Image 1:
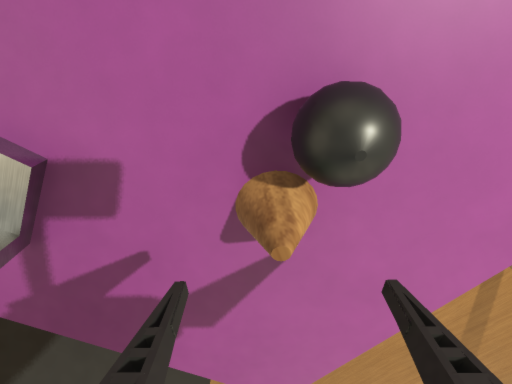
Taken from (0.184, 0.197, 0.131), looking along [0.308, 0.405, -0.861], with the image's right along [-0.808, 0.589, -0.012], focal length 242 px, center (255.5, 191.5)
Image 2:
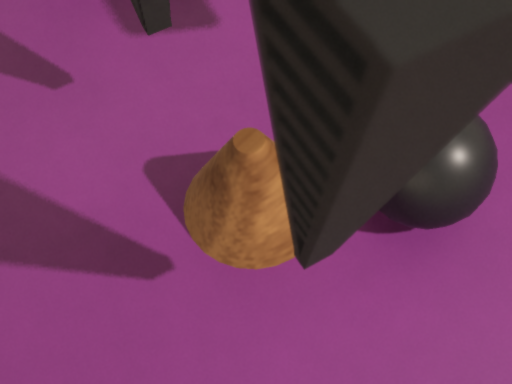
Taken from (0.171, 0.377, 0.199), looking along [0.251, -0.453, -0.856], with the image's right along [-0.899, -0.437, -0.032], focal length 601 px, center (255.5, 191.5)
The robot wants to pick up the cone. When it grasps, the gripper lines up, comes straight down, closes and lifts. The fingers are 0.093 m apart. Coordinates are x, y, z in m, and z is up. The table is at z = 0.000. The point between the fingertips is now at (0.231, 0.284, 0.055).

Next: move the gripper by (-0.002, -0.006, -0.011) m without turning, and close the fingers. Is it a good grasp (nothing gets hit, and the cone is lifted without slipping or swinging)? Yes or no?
No
